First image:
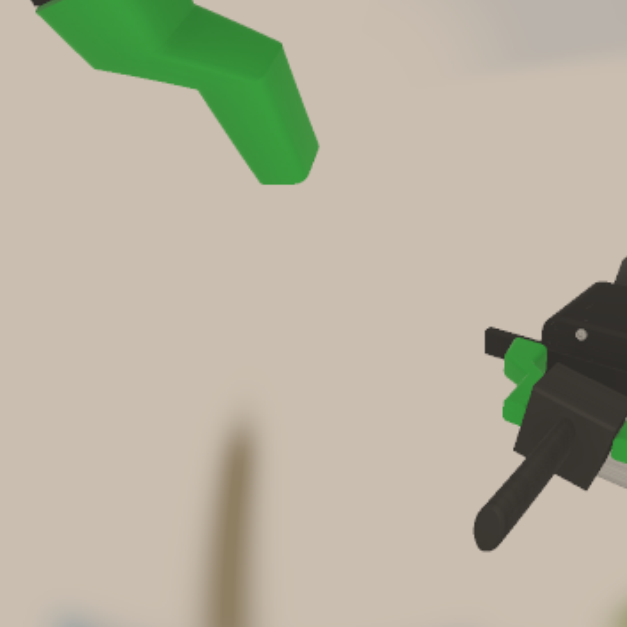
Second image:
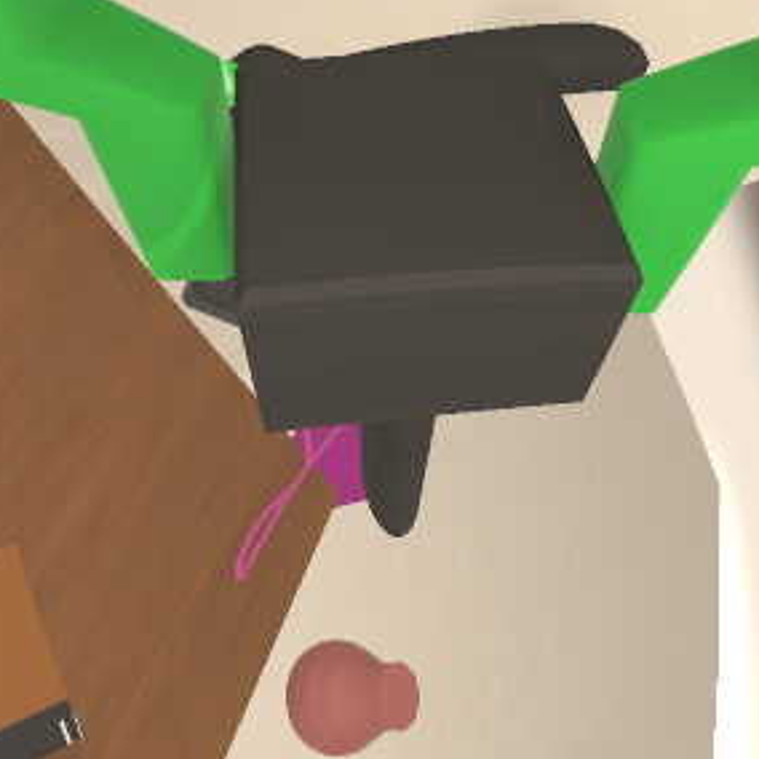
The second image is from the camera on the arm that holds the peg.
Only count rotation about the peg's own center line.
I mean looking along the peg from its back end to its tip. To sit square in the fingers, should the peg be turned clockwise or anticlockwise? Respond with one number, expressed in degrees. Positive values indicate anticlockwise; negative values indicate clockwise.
-12
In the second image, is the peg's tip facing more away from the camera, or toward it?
Away
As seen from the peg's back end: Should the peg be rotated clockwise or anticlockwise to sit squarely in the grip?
Clockwise
